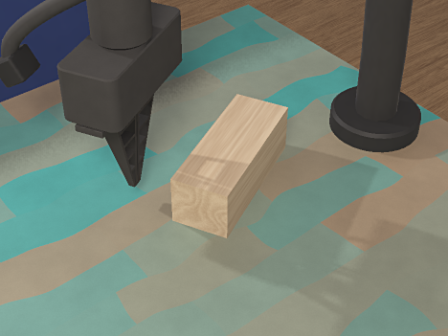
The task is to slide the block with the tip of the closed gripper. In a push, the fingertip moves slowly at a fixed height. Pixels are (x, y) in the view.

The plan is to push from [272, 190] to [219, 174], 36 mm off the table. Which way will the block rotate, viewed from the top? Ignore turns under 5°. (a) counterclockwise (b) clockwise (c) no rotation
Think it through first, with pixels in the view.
In the view, it goes mostly left.
The center of mass is at [232, 162]. Projected to the push's height, it's at [232, 151].
The push's line passes below the center of mass.
Pushing left, below the center of mass, turns it clockwise.
Answer: b
